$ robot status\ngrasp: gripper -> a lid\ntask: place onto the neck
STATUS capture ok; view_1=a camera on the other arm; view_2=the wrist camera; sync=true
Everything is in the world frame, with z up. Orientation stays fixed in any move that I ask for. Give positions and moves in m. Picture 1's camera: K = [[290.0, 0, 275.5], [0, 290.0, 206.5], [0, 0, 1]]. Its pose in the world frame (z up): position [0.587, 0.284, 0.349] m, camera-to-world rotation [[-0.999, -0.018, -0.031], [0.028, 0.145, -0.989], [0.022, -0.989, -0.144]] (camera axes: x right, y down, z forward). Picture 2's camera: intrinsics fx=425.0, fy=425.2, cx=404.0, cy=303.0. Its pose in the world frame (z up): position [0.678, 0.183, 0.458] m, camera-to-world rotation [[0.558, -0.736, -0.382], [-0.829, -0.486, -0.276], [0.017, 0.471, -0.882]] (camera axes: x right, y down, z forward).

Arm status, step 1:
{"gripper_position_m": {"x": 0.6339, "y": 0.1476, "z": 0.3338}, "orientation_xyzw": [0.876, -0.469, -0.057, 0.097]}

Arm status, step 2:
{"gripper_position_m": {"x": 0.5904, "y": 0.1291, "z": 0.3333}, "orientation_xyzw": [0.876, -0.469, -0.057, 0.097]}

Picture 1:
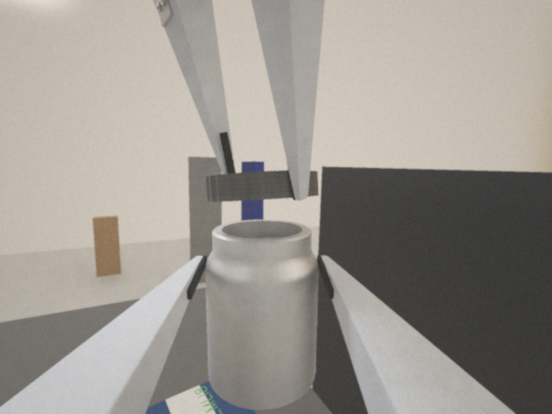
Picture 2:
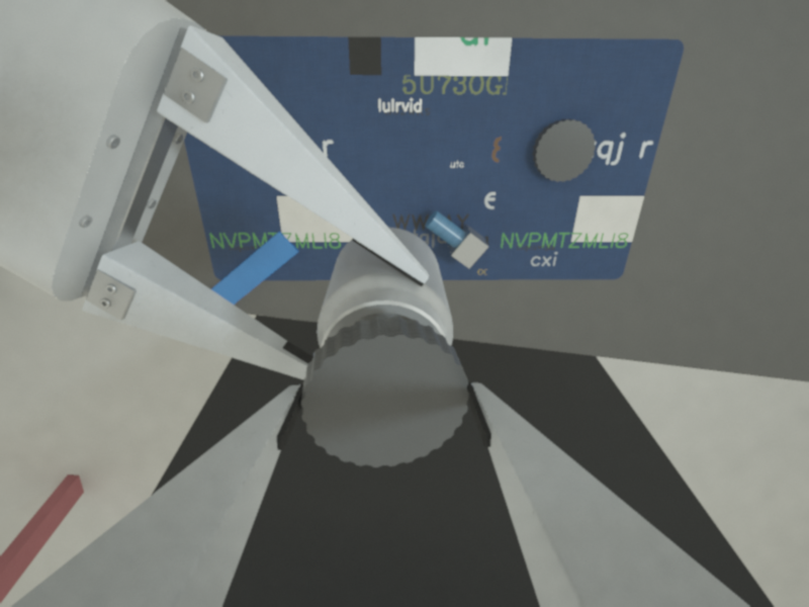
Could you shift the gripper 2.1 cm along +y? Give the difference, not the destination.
{"x": 0.0000, "y": 0.0210, "z": 0.0000}
